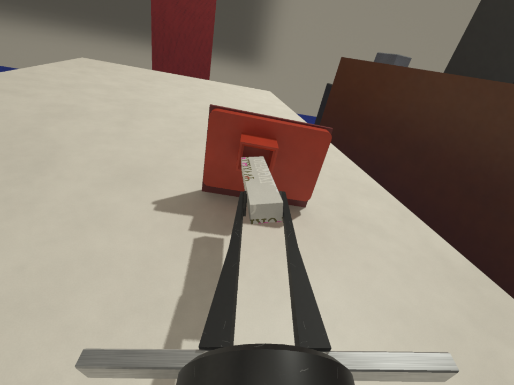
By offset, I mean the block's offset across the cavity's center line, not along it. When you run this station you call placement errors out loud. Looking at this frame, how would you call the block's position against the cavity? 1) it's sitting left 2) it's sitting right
1
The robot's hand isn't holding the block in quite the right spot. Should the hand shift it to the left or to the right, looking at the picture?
It should shift it to the right.
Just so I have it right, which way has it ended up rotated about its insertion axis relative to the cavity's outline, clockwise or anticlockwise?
Anticlockwise
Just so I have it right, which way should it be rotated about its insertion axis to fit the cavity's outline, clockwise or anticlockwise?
Clockwise
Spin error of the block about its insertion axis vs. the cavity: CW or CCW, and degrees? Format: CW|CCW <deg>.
CCW 11
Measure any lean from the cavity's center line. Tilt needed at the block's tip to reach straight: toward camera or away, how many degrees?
Toward, 3°
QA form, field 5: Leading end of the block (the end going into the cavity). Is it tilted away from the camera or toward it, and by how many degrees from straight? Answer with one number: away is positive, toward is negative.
3°
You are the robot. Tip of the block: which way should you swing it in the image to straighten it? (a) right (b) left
a
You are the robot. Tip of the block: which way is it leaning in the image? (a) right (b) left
b
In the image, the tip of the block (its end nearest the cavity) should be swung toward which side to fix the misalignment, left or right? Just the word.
right
